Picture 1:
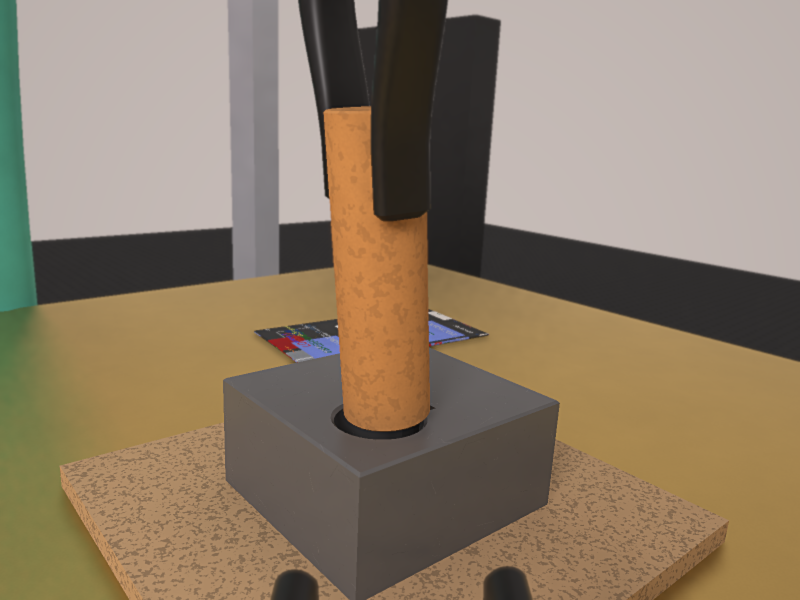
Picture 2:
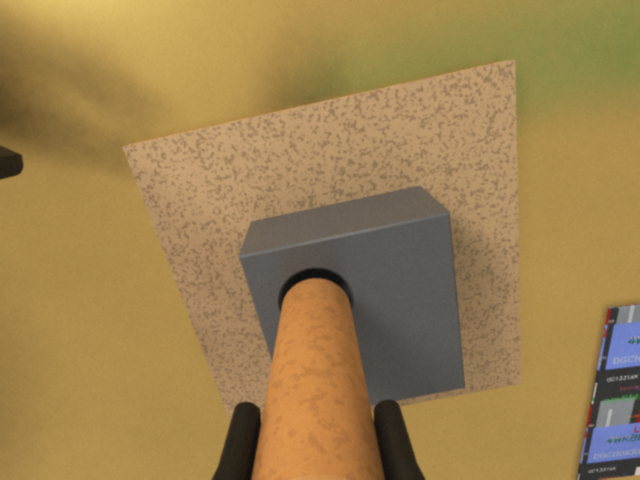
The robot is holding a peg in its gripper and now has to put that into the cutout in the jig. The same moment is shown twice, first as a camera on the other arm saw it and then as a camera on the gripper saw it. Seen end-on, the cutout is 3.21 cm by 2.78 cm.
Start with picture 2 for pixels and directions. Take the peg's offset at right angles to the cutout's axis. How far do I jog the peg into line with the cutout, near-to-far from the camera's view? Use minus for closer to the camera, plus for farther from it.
-3 mm

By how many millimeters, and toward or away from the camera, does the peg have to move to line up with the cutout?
3 mm toward the camera.

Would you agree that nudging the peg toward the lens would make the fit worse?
No

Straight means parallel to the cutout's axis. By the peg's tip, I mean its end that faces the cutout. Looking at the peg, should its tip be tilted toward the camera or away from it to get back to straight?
toward

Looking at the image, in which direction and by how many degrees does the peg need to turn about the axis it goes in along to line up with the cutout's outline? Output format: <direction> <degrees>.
clockwise 13
